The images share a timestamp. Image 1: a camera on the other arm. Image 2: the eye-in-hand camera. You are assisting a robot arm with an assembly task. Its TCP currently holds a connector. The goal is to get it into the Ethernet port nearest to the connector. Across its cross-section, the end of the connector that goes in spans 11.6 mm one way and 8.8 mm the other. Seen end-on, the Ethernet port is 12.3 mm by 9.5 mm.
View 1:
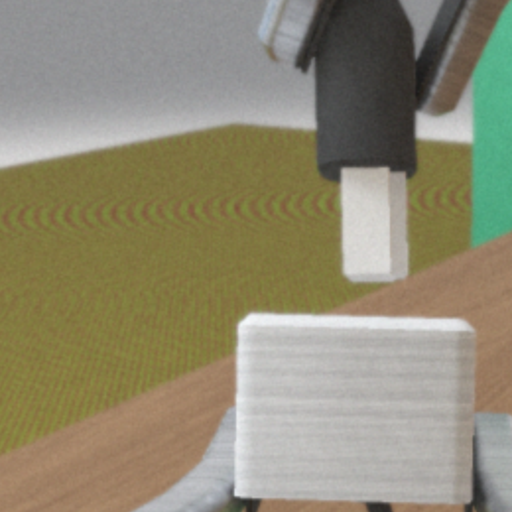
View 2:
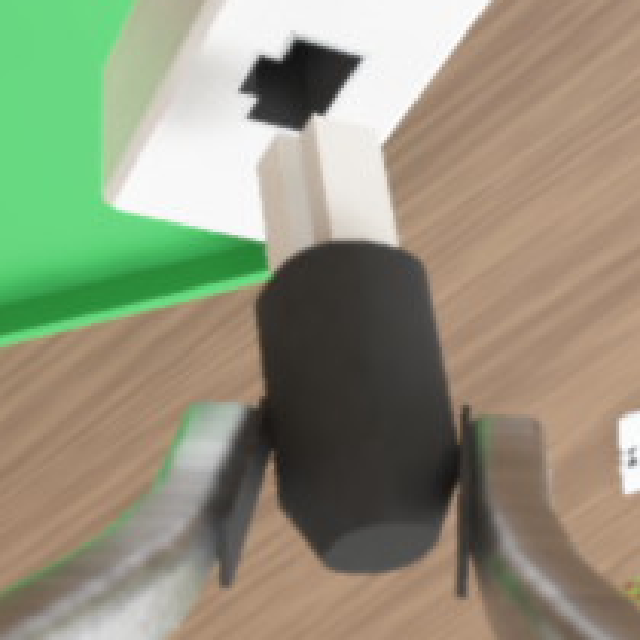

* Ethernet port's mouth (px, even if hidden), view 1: (375, 334)
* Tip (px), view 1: (369, 278)
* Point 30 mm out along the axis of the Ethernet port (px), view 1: (380, 127)
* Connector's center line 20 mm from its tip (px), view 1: (366, 139)
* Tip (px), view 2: (318, 157)
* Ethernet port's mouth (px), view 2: (303, 88)
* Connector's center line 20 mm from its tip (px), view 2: (346, 335)
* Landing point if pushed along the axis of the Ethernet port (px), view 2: (312, 91)
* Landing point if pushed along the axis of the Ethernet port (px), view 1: (368, 334)
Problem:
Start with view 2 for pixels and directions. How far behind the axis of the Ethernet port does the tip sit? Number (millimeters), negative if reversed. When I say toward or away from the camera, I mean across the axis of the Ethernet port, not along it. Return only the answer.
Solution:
1
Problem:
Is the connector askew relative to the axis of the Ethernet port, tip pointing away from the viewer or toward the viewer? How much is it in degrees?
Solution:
Toward, 1 deg
